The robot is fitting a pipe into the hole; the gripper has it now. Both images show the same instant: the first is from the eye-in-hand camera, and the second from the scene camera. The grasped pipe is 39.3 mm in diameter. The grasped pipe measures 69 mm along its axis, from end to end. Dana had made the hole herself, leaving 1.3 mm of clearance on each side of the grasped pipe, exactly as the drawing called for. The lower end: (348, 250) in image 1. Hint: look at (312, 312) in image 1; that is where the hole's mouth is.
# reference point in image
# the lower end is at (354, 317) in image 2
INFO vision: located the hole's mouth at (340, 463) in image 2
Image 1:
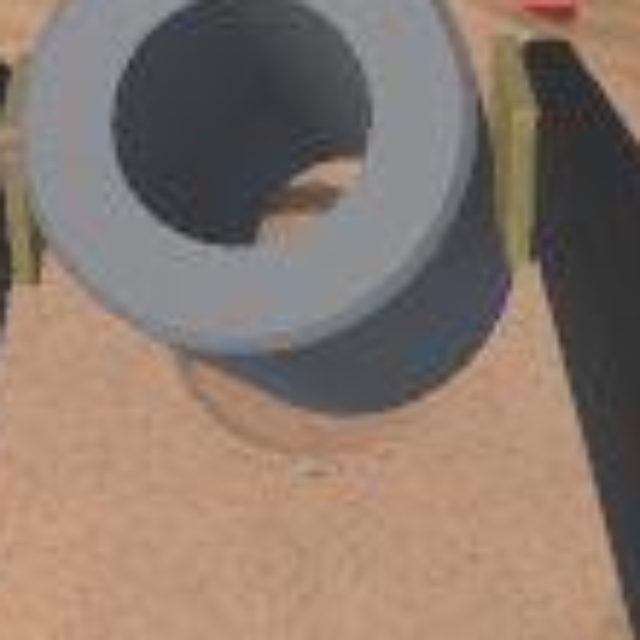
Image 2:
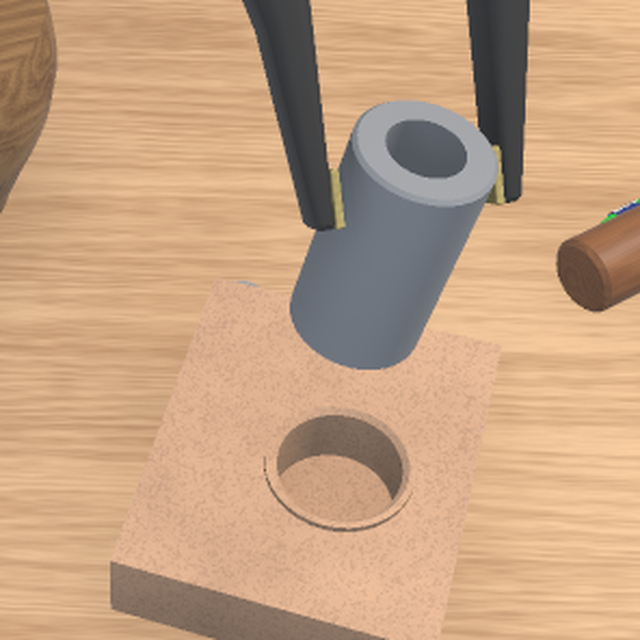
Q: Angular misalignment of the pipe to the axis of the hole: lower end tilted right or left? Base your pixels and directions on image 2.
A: left
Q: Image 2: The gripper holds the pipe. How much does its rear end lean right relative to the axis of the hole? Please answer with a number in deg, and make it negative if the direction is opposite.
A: 9
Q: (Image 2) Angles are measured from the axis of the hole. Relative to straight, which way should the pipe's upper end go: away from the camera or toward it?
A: Its upper end should go toward the camera.
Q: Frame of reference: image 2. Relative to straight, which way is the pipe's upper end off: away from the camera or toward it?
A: Its upper end is off away from the camera.
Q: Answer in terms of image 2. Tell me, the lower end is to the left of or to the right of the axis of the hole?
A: left
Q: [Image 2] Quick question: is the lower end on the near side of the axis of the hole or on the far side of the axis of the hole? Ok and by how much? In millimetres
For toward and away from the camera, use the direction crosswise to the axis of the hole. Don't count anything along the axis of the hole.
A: far side, 0.7 mm
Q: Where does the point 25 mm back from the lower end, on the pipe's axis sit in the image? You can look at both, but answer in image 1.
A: (317, 212)
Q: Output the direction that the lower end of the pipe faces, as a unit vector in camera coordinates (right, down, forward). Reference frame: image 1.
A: [0.16, 0.37, 0.92]
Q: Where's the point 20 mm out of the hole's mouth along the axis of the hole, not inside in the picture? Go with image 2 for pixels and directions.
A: (346, 428)
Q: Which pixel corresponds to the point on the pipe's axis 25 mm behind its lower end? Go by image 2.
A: (378, 261)
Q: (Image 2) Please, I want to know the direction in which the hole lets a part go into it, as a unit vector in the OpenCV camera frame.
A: [0.02, 0.62, 0.78]
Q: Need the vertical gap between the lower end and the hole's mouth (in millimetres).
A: 75.2 mm
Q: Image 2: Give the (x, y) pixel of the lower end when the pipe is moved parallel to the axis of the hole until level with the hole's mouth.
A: (329, 459)
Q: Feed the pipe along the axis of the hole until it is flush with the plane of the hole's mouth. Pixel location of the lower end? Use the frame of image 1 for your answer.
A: (333, 325)
